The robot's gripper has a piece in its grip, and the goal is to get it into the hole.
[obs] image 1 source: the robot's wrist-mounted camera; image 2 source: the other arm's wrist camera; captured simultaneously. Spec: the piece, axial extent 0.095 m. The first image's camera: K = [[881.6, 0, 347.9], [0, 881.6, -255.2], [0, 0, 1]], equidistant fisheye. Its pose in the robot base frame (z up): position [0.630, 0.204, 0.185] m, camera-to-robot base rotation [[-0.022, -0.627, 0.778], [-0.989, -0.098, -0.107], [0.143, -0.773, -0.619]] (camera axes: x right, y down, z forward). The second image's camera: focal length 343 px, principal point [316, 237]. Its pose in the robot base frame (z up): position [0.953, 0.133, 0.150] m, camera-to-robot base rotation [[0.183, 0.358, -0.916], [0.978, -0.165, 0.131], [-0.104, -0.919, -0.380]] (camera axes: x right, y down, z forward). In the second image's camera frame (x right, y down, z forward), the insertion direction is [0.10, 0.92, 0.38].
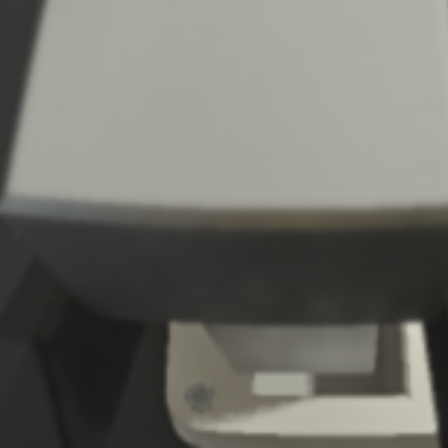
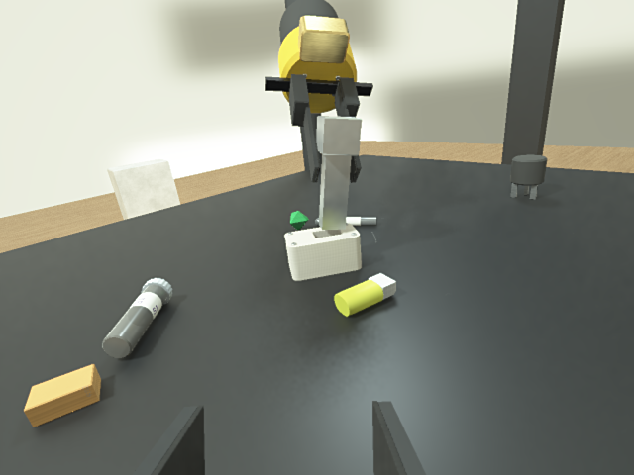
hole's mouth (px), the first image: [330, 344]
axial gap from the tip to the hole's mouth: 5 mm
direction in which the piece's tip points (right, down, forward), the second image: [-0.04, 0.93, 0.35]
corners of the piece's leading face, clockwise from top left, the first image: [238, 285], [370, 285], [373, 372], [235, 372]
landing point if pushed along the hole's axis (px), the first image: [300, 336]
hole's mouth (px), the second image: [327, 232]
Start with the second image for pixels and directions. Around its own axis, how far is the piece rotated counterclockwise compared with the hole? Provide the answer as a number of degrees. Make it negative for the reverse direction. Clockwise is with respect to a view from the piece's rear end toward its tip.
0.0
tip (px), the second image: [331, 226]
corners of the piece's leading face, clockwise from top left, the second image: [318, 224], [341, 223], [345, 229], [322, 229]
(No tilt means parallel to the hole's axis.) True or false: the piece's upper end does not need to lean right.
true
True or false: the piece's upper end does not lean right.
false
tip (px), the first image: [304, 329]
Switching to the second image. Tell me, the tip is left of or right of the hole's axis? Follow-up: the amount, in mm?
5 mm right
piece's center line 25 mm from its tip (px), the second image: [333, 200]
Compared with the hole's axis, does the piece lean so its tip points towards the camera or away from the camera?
towards
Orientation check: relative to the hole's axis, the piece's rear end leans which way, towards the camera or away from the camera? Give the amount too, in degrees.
1.7 degrees away
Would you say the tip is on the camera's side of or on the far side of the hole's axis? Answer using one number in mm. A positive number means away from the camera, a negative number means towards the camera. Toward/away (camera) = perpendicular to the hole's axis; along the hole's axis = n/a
0
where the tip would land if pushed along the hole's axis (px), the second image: [332, 232]
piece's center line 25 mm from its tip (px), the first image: [294, 290]
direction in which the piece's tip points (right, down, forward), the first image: [0.01, 0.78, 0.63]
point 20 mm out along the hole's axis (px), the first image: [347, 317]
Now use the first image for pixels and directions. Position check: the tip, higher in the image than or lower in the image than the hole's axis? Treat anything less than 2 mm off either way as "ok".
ok
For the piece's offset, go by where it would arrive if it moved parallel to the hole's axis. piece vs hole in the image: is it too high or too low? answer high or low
high
